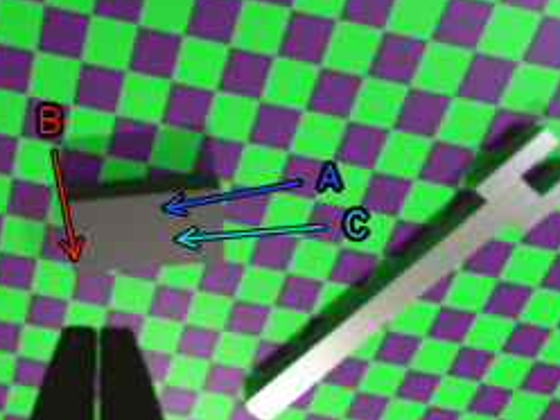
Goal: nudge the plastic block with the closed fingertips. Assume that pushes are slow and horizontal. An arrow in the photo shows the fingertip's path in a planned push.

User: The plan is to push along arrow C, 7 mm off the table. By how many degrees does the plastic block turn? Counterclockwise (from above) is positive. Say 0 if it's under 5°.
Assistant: -13
